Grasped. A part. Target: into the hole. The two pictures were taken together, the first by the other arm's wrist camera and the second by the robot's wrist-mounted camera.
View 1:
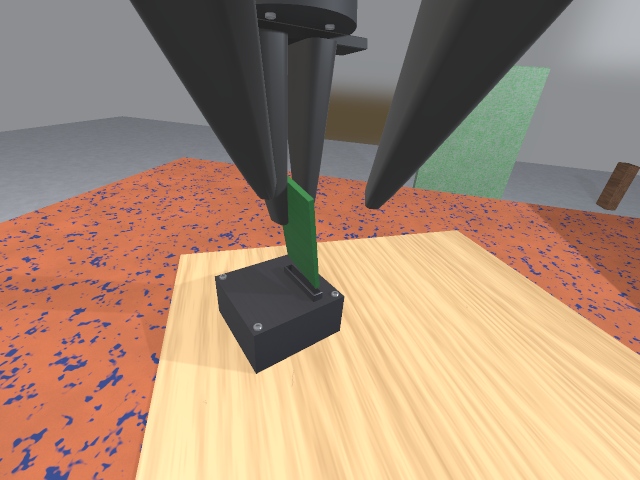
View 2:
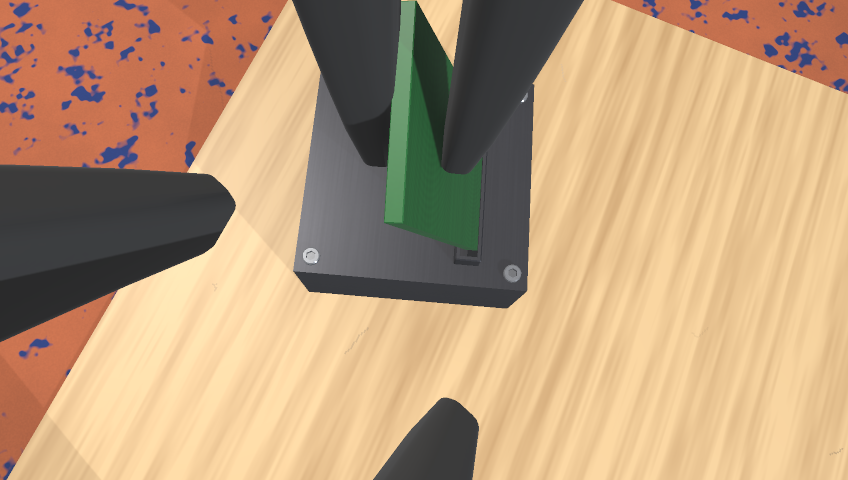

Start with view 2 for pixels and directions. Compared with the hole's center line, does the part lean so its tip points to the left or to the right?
Right
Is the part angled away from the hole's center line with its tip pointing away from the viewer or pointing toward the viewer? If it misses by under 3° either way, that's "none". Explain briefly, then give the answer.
Tip at (475, 186)
50 mm back along its center line: (443, 154)
If it were straight, that would be at (500, 116)
The difference has a component of 49.0 px toward the viewer
At about 3.67 px/mm, that's 49.0 / 3.67 = 13.4 mm
Its tail end leans asin(13.4 / 50) = 16° that way, so its tip points away from the viewer
=> Away
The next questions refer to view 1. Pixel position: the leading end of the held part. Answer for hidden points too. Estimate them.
(302, 270)
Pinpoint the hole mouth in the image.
(302, 278)
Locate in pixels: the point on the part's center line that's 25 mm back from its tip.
(300, 251)
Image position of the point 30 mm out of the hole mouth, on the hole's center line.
(303, 247)
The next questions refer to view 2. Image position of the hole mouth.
(472, 193)
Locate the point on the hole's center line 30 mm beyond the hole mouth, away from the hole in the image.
(484, 159)
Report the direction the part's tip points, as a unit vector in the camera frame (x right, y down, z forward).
[0.24, 0.07, 0.97]
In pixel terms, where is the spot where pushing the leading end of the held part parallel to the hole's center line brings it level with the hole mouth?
(472, 194)
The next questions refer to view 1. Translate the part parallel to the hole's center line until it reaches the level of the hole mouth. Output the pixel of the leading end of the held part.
(302, 278)
